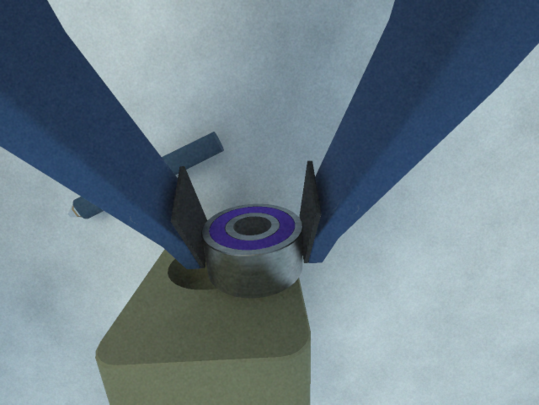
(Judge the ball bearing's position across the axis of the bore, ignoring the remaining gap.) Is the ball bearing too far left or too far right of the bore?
right
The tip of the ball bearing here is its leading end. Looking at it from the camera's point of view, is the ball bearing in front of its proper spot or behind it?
front
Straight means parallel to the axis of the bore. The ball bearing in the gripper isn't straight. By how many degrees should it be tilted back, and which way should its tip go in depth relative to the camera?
7°, tip toward the camera
